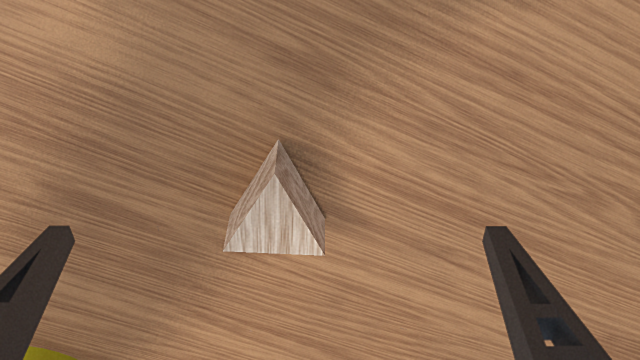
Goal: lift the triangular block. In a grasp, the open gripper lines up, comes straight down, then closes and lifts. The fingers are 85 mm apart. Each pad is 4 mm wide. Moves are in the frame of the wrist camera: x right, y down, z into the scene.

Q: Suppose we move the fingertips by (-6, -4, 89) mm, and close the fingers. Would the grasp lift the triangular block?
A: No.

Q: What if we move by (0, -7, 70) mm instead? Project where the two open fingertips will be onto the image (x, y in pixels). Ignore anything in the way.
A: (164, 191) and (422, 191)
